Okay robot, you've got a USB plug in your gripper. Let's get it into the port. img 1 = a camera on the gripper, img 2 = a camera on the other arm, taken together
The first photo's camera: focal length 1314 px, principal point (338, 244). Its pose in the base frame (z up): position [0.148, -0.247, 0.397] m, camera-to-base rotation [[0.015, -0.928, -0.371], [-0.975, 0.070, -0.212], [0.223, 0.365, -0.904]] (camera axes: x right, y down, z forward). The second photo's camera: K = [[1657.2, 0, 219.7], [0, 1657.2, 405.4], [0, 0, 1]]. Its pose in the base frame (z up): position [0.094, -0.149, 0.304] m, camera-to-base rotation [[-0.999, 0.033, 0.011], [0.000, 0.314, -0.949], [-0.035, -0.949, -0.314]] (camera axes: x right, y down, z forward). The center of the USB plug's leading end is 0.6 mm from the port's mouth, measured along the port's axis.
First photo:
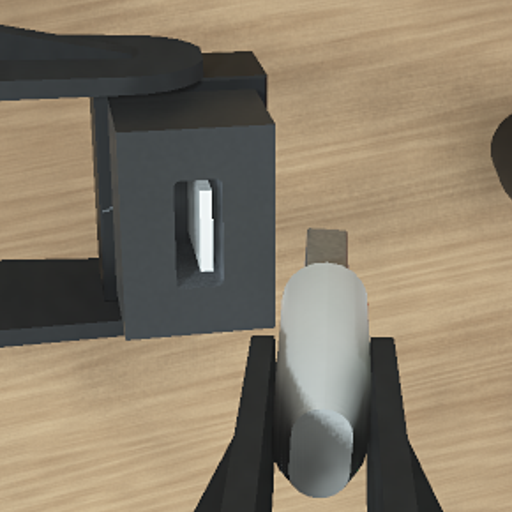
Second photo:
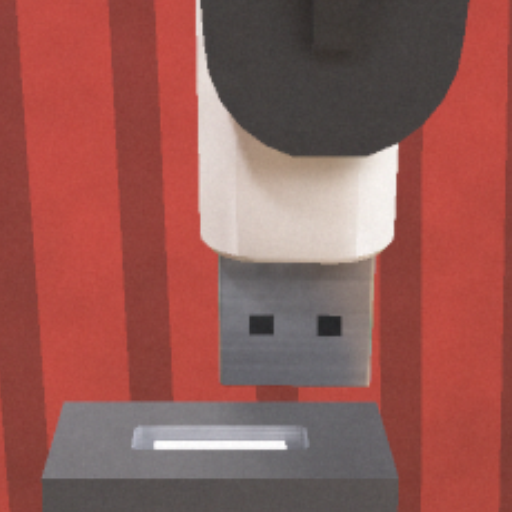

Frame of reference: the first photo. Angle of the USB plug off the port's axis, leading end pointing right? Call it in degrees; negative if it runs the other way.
12

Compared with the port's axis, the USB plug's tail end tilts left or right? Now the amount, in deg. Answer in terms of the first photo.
12° left

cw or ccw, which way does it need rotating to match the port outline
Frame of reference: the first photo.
ccw

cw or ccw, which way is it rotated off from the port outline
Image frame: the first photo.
cw

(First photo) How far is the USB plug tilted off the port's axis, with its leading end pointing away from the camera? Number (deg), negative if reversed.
5

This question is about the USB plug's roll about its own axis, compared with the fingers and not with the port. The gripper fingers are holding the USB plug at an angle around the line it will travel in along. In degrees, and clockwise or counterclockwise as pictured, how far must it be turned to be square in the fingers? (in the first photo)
3 degrees, counterclockwise

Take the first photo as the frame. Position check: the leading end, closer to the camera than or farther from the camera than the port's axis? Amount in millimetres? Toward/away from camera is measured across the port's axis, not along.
10.6 mm farther
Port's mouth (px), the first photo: (199, 234)
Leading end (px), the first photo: (323, 277)
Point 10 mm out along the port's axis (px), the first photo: (212, 273)
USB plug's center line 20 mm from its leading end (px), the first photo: (322, 361)
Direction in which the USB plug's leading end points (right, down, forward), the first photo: [0.00, -0.39, 0.92]
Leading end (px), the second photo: (294, 374)
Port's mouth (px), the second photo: (220, 437)
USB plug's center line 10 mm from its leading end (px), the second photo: (296, 262)
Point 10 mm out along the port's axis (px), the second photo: (220, 304)
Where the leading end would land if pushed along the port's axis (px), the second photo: (294, 381)
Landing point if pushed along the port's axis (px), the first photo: (322, 275)

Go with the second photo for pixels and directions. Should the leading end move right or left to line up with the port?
Left

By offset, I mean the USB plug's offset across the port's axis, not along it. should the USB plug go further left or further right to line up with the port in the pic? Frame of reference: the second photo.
further left
